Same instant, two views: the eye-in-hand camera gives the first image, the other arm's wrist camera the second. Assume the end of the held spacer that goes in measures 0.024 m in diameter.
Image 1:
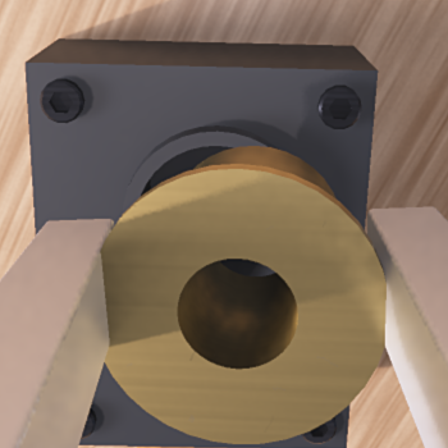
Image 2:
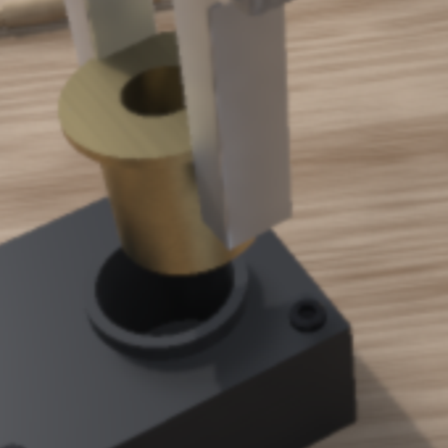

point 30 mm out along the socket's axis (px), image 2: [139, 158]
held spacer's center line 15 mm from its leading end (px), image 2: [175, 153]
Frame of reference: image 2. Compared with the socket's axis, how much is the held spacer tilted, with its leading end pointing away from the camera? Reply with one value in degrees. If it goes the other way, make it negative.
-5
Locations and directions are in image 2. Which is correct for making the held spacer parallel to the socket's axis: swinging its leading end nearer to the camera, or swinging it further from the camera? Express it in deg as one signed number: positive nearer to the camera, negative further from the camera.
-5
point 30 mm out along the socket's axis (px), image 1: [212, 301]
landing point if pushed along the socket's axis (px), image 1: [251, 196]
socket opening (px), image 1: [215, 224]
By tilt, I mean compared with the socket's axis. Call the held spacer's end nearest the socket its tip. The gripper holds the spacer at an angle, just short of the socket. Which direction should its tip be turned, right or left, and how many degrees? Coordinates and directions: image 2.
Left, 2 degrees
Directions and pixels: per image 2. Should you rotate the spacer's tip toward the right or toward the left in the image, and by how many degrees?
Toward the left, 2°
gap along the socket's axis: 17 mm
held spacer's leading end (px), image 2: [190, 223]
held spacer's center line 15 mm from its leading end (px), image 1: [246, 272]
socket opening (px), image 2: [164, 281]
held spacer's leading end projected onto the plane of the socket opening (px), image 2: [202, 289]
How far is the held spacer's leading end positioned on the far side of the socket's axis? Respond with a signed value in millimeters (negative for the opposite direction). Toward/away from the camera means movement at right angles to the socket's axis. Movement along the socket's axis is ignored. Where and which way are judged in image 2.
-4
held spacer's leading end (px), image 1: [254, 232]
